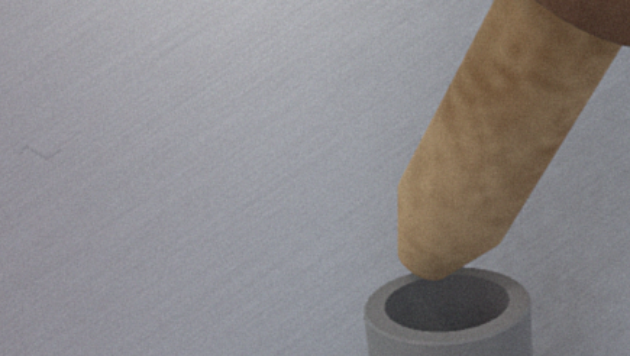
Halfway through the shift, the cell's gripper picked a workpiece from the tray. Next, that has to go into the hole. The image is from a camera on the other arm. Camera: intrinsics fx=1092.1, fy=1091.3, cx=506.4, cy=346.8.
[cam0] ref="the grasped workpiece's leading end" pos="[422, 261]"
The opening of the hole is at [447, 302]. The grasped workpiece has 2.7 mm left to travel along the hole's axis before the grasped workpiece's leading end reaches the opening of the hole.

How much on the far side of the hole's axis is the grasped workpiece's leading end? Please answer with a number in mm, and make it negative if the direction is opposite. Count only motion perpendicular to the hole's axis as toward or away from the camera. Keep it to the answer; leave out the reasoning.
11.4

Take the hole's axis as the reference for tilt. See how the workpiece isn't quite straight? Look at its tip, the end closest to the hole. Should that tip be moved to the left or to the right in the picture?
Right

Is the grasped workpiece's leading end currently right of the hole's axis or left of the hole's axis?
Left

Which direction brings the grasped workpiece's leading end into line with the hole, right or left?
Right

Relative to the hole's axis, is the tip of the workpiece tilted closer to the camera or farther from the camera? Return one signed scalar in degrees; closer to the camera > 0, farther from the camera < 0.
-14

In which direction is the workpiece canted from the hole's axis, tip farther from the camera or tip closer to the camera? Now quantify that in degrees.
Farther, 14 deg
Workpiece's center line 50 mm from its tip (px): [559, 20]
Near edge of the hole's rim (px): [450, 331]
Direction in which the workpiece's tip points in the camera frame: [-0.46, 0.68, 0.58]
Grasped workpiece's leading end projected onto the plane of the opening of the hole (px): [423, 274]
